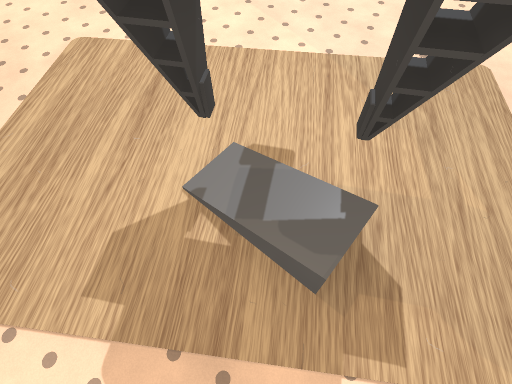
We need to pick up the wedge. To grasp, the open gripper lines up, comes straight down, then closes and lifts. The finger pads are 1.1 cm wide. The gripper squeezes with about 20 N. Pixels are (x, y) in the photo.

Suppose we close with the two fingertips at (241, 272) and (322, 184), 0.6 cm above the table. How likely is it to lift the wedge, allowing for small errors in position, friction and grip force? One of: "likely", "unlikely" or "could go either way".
likely
